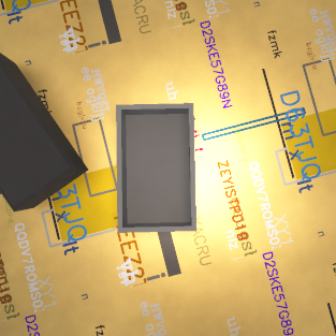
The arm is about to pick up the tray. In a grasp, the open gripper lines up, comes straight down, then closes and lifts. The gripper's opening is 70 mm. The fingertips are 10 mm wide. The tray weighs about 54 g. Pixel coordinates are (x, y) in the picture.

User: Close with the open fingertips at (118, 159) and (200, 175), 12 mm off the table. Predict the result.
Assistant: It's held firmly, and lifts cleanly.
